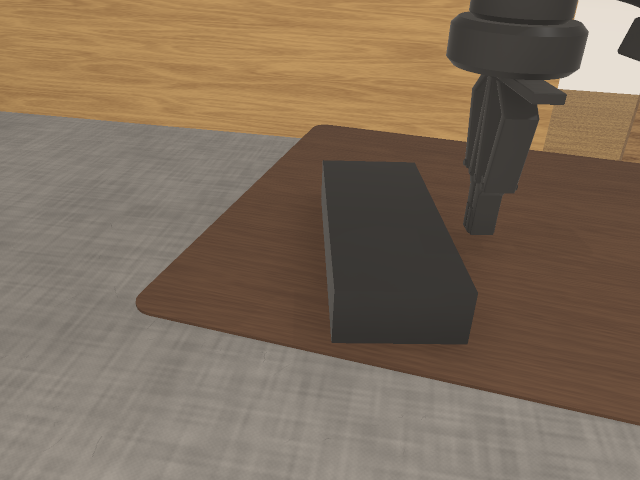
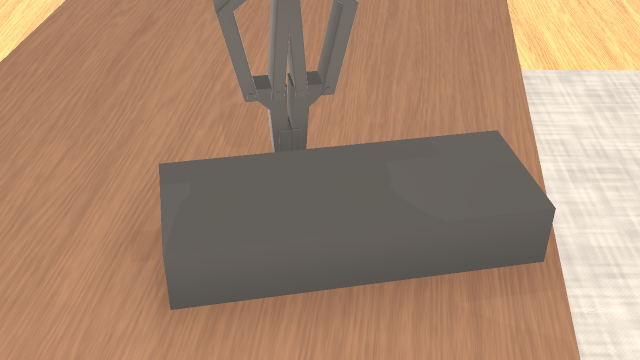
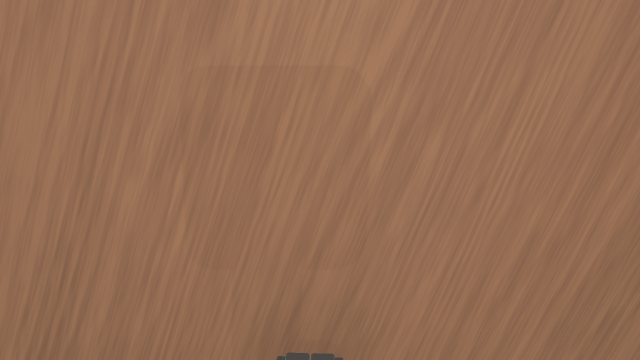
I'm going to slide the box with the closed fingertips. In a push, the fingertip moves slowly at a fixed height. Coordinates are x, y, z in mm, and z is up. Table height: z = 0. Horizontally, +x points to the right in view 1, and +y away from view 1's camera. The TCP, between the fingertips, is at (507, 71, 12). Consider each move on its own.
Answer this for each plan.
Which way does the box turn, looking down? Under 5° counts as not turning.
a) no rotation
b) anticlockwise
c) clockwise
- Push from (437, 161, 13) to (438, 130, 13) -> a
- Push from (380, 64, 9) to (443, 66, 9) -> c
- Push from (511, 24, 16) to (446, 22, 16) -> c
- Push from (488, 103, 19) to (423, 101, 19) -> b
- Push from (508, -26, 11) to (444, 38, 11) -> c
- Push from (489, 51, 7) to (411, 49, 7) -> a
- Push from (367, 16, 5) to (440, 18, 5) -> b
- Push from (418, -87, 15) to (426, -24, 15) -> a
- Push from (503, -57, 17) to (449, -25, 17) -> c
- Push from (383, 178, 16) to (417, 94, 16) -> a
